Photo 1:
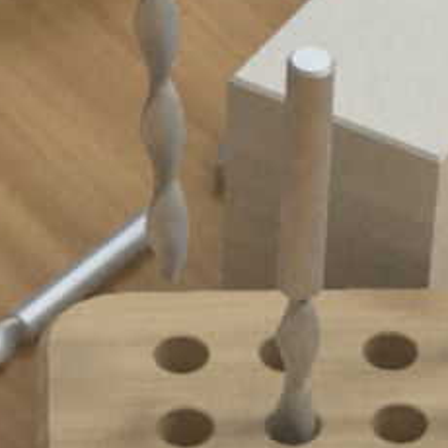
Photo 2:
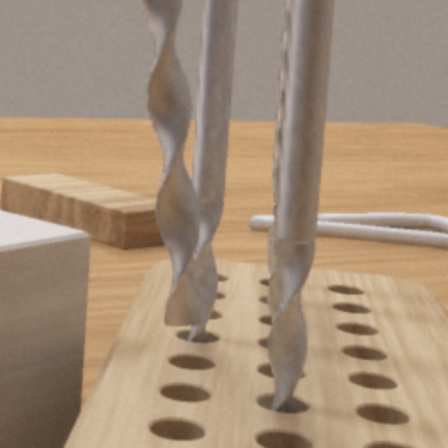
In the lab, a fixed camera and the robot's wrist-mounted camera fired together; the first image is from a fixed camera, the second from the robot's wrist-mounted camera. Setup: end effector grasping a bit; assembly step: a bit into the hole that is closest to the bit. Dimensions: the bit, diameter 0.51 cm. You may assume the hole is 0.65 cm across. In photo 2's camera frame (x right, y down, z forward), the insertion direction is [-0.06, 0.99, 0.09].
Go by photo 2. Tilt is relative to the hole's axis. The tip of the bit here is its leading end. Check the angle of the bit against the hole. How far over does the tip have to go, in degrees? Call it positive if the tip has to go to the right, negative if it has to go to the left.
-8°

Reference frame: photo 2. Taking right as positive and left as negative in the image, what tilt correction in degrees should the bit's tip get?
-8°

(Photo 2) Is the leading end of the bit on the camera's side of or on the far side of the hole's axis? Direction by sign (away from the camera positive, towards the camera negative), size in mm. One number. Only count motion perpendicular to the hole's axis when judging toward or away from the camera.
-1.5

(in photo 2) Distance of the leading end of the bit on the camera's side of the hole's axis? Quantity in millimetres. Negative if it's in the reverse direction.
1.5

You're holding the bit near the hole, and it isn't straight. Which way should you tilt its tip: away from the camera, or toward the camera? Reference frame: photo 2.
toward
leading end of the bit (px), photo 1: (169, 270)
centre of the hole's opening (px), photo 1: (180, 353)
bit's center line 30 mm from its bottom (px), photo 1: (157, 36)
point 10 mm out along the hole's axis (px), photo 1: (181, 289)
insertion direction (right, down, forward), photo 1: [-0.06, 0.70, 0.71]
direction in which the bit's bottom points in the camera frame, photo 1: [0.00, 0.79, 0.61]
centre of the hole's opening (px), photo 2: (177, 428)
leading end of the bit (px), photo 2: (186, 323)
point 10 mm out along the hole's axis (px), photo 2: (183, 344)
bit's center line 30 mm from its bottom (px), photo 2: (165, 61)
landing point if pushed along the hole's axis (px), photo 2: (179, 433)
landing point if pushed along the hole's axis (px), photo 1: (168, 355)
